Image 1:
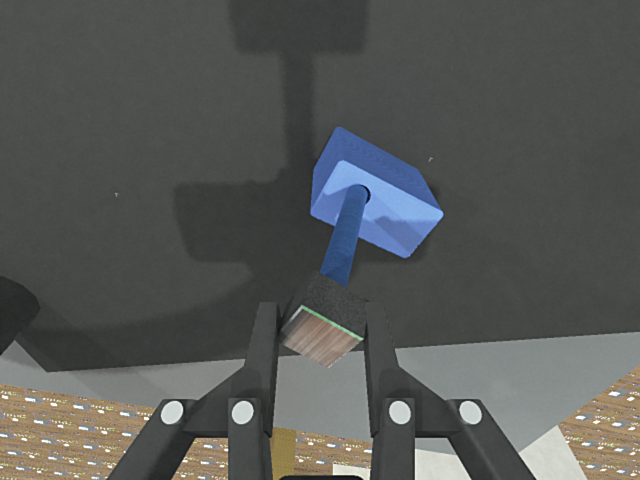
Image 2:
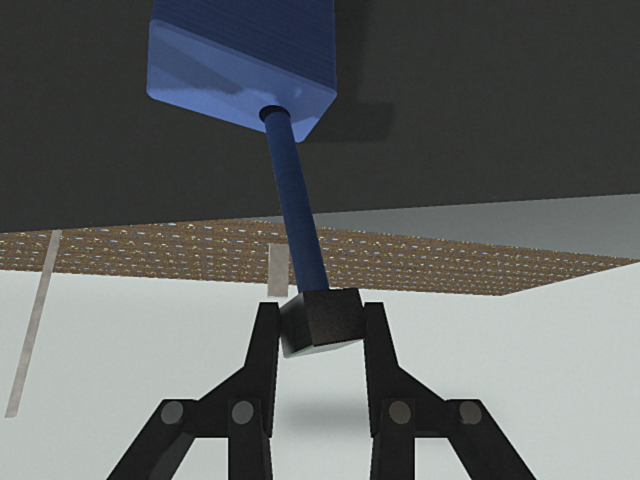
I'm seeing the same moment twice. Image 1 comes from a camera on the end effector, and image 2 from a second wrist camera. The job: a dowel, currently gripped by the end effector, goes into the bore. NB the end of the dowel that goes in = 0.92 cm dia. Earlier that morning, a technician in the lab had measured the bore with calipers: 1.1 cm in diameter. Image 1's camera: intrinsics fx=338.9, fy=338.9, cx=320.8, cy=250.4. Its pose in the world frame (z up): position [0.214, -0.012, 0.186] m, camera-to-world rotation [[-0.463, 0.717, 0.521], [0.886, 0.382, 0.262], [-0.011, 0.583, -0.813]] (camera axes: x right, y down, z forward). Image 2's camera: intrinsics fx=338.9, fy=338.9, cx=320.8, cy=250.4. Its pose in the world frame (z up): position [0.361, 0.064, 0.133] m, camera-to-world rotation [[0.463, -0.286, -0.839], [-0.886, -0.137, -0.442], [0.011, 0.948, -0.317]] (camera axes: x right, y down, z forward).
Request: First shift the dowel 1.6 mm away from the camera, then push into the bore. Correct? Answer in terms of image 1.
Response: No. Swing the dowel's tail end 12° right, pivoting on its tip. Then make that move, and slide it straight in.
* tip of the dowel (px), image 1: [356, 194]
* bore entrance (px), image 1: [358, 196]
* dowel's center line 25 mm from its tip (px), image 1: [348, 225]
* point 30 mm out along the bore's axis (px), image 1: [364, 232]
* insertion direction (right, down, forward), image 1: [0.01, -0.58, 0.81]
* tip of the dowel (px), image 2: [277, 121]
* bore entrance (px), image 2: [274, 116]
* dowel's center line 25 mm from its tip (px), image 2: [290, 181]
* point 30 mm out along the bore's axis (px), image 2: [271, 192]
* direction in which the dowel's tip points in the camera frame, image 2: [-0.21, -0.91, 0.35]
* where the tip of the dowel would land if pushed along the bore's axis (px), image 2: [277, 119]
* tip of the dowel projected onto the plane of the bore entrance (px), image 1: [356, 193]
